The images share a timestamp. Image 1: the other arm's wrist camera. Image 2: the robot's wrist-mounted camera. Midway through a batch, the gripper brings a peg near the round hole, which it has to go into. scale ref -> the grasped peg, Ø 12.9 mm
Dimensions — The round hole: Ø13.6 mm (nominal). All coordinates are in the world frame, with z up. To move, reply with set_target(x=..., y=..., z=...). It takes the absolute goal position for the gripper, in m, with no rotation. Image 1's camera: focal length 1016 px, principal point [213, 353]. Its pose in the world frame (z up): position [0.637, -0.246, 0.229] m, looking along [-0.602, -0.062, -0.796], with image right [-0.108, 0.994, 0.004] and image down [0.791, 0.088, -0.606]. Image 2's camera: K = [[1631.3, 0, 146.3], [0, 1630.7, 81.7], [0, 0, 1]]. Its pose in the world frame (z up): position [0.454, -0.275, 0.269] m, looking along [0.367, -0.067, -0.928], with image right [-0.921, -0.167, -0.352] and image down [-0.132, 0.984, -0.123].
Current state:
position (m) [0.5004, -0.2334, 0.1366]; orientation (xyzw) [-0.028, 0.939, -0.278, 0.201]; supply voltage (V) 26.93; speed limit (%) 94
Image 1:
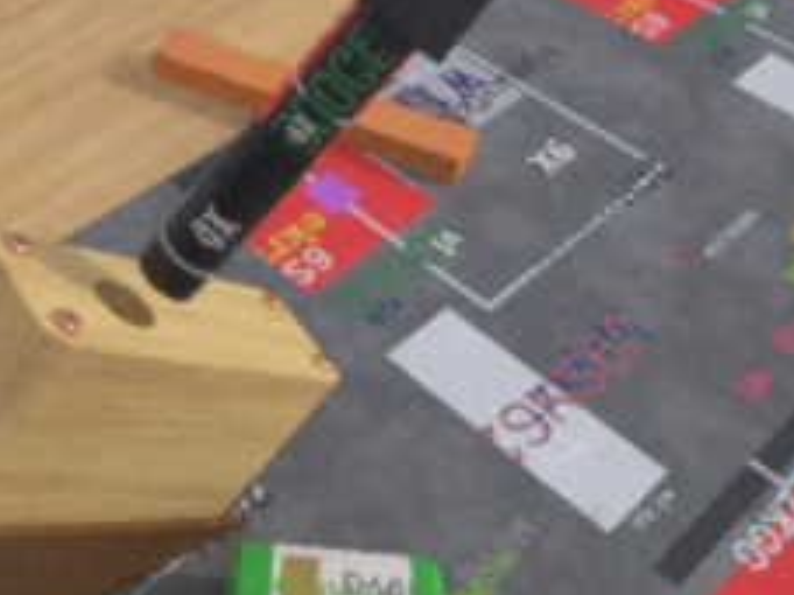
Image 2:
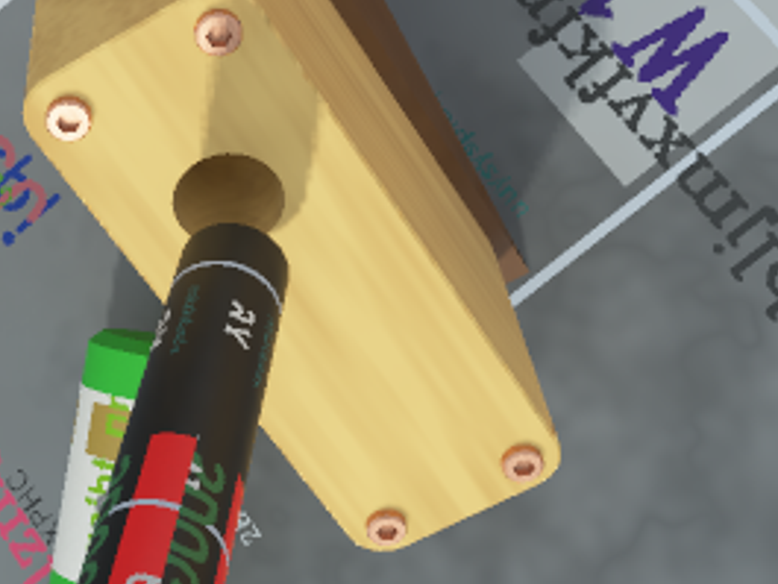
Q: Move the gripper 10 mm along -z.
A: set_target(x=0.5004, y=-0.2334, z=0.1266)
